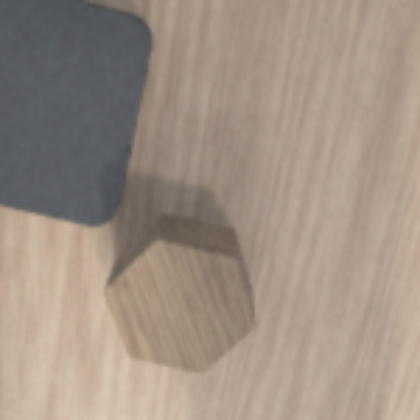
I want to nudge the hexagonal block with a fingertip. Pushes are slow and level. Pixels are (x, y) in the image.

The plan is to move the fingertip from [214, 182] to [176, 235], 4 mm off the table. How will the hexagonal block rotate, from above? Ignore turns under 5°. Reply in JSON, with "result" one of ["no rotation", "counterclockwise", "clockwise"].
{"result": "counterclockwise"}
